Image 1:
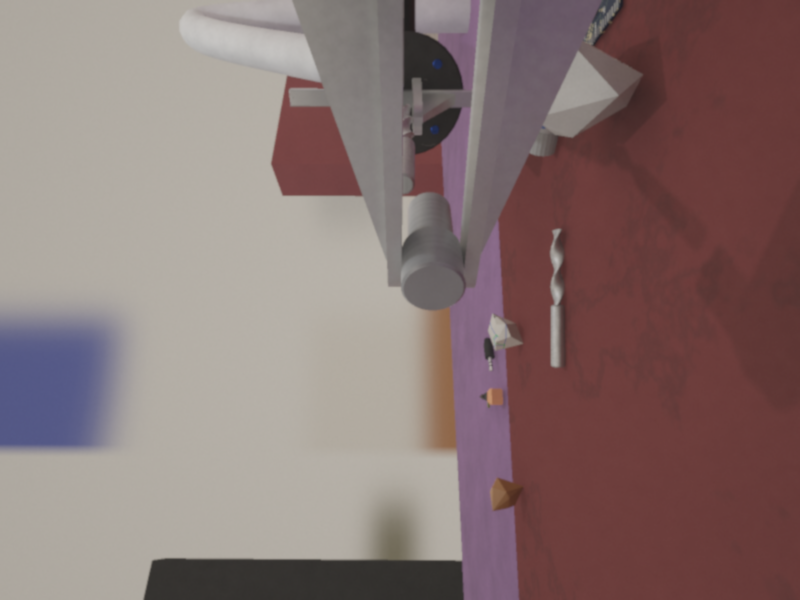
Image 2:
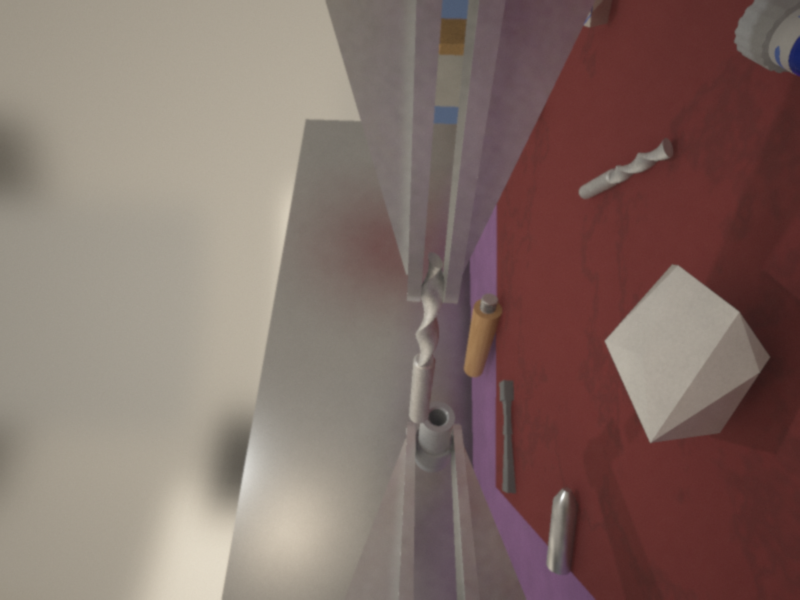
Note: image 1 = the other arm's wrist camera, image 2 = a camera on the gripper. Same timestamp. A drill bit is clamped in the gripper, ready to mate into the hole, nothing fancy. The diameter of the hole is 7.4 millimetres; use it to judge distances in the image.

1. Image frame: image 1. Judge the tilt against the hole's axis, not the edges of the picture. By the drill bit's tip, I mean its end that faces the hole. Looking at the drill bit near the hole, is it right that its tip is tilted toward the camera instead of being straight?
Yes

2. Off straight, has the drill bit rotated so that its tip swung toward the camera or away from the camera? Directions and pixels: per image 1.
Toward the camera

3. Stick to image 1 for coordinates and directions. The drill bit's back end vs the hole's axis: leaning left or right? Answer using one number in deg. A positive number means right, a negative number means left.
0

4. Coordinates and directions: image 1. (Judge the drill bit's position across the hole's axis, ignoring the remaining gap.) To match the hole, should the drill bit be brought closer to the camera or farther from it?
Farther
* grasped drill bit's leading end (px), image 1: [403, 184]
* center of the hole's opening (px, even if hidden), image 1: [429, 211]
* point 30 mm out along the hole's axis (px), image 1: [426, 165]
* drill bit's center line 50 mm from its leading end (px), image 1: [405, 130]
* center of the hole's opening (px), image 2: [437, 416]
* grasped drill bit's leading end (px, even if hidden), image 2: [418, 416]
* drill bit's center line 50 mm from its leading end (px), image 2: [428, 322]
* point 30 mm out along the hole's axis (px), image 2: [445, 373]
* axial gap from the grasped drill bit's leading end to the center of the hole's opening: 8 mm
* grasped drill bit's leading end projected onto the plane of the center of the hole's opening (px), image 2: [417, 426]
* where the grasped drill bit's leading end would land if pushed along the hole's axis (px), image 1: [403, 198]

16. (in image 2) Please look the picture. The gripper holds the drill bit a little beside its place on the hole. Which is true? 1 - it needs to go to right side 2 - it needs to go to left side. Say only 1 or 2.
1
